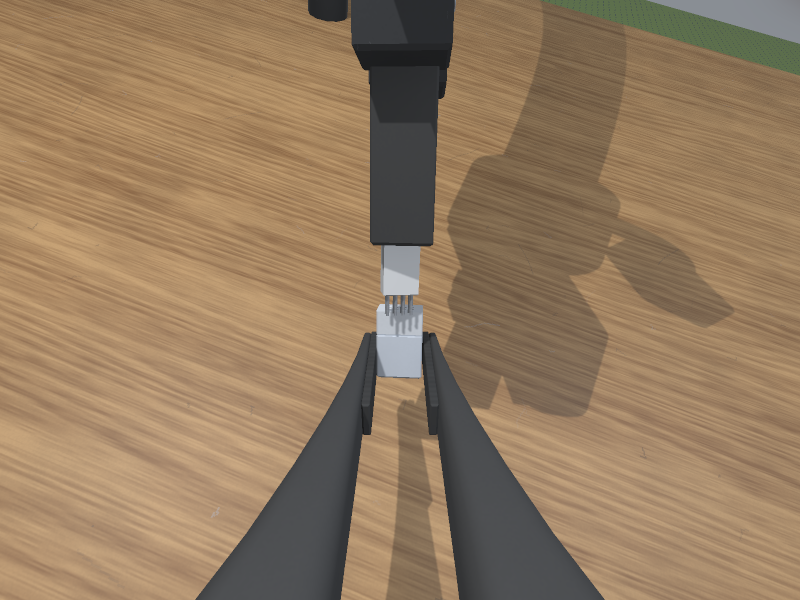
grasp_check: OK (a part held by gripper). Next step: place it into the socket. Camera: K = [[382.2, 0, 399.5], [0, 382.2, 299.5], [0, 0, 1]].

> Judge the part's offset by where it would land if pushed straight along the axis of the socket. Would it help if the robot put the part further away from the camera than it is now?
Yes
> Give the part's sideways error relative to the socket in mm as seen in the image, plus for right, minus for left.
-0.6 mm
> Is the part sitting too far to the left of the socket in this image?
Yes
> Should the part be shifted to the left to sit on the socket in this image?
No
